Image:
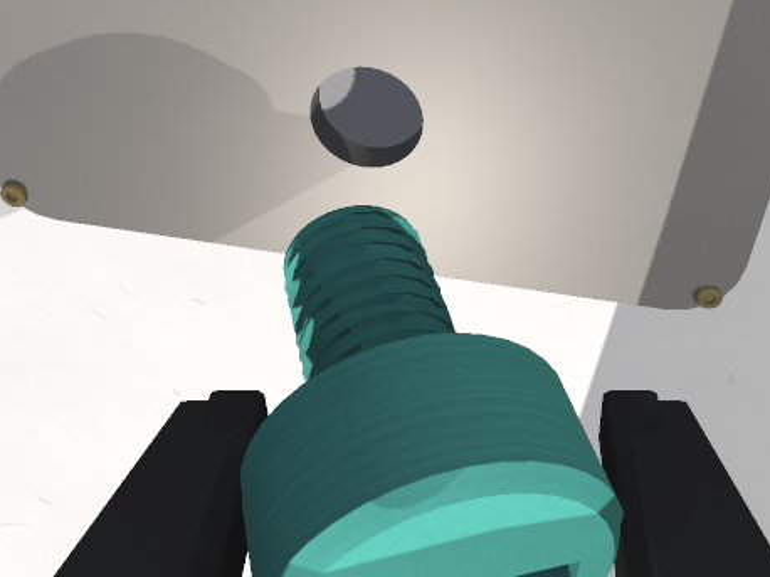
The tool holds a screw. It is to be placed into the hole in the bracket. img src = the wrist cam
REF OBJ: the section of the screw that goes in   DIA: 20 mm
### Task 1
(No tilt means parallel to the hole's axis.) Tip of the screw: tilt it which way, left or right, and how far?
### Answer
22° to the right

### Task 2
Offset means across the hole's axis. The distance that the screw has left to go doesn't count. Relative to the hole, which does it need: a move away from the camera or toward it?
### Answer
away

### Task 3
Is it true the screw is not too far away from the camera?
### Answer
Yes

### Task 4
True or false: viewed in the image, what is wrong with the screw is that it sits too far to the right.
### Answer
True

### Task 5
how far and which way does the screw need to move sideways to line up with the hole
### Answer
5.0 mm left
